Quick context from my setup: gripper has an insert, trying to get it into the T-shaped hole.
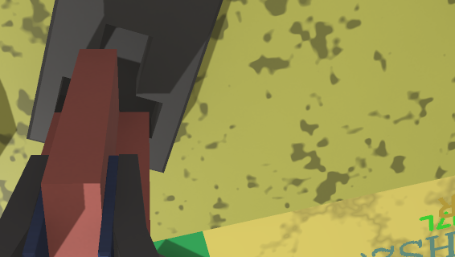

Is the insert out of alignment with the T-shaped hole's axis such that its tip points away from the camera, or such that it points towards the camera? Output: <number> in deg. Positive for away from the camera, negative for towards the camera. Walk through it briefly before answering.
If it were straight, the insert would be seen about 22° from end-on
It's seen about 23° from end-on
Its tail end leans 23 - 22 = 1° away from the camera, so its tip points towards the camera
So: -1
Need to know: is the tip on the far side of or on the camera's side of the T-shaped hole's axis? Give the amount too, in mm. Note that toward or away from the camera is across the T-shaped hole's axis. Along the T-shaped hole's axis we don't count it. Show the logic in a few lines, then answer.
Tip at [100, 95], T-shaped hole at [115, 80]
Gap along the axis ≈ 11.0 mm
Pushed straight in, it lands at [102, 83]
Its miss has a component of 4.7 px away from the camera
Scale that way ≈ 2.93 px/mm
Offset = 4.7 / 2.93 = 1.6 mm
So: Far side, 1.6 mm
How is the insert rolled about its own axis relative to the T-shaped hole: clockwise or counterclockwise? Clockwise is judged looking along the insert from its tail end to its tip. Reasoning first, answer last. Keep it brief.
Across its tip, its midline runs from [52, 96] to [148, 95]
Matched to the T-shaped hole, that would run from [53, 83] to [147, 108]
So it's rolled about 16° counterclockwise
So: Counterclockwise
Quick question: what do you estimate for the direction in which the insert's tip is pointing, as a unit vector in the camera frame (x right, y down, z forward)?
[-0.02, -0.52, 0.85]
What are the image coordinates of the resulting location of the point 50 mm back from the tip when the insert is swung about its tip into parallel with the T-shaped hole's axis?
[87, 175]
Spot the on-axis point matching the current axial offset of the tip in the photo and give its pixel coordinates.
[114, 93]
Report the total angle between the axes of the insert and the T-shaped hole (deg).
1°
